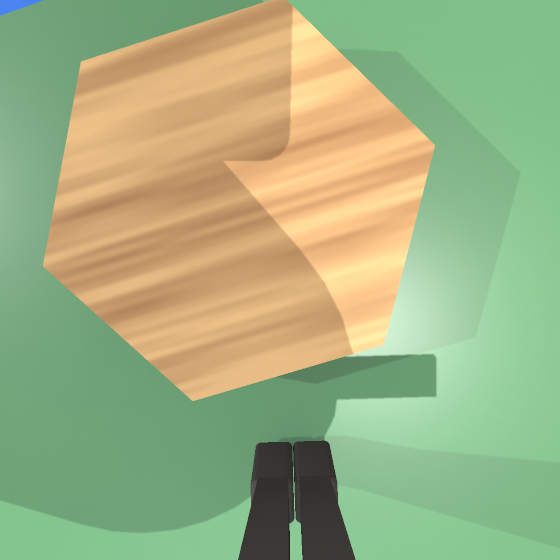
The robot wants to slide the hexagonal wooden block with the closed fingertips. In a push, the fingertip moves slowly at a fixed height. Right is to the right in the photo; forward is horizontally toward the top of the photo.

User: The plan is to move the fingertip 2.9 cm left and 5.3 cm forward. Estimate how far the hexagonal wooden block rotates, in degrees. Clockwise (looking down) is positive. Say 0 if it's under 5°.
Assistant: 31
